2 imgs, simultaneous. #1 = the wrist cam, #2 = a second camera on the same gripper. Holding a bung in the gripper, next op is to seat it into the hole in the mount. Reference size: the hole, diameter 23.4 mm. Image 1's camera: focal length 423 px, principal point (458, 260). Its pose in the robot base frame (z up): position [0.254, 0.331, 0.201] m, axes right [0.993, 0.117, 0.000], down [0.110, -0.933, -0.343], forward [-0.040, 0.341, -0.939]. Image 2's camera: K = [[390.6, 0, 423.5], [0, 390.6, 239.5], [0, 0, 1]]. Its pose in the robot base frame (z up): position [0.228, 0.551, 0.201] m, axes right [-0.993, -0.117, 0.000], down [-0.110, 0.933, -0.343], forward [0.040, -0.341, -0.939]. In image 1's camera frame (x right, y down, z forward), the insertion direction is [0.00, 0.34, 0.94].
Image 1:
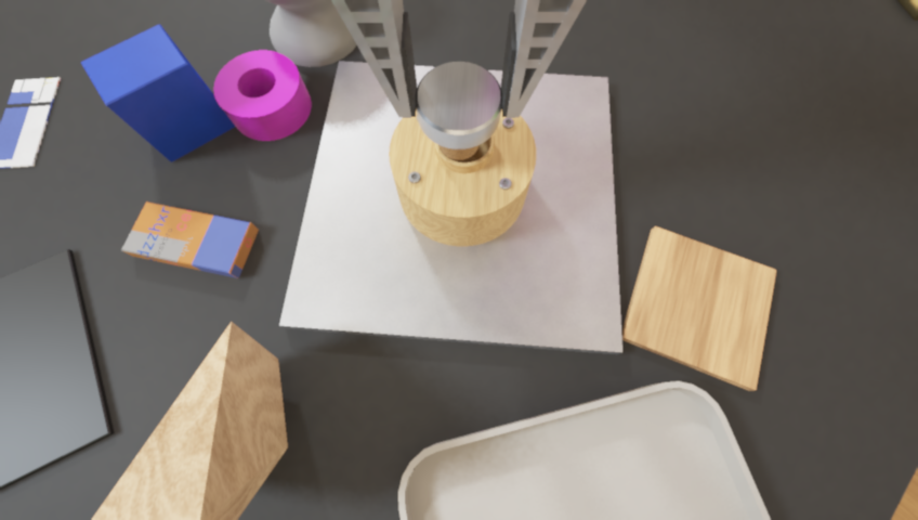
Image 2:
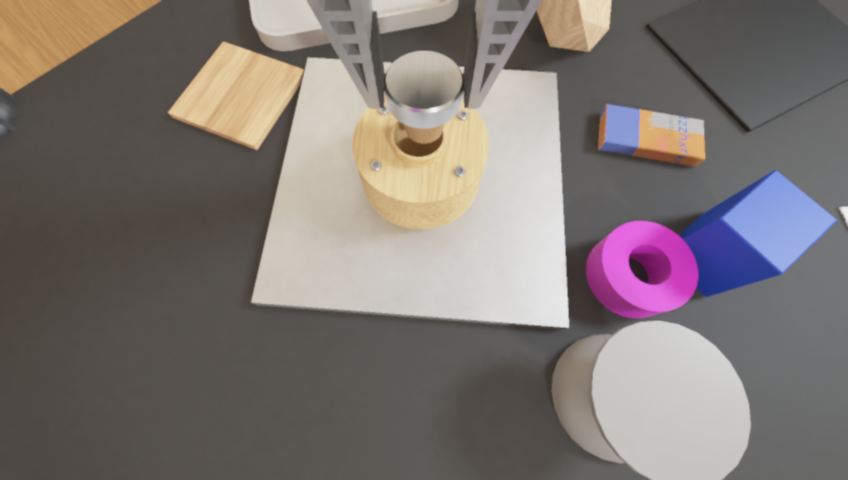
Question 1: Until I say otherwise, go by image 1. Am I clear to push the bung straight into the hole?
Not yet. Swing the bung's upper end 2° away from the camera, pivoting on its bottom. Move the bung 2 mm right and 3 mm away from the camera. Then slide it straight in.
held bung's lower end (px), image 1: (458, 142)
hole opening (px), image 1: (464, 139)
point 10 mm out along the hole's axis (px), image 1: (464, 124)
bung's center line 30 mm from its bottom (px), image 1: (459, 95)
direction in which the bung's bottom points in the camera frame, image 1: [0.00, 0.30, 0.95]
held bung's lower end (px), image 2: (424, 128)
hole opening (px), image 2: (418, 135)
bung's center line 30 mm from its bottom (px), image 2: (423, 78)
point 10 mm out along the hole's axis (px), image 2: (418, 122)
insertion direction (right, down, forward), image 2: [0.00, 0.34, 0.94]
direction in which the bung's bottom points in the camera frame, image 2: [0.00, 0.38, 0.92]
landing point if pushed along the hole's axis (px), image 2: (424, 130)
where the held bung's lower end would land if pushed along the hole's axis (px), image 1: (458, 145)
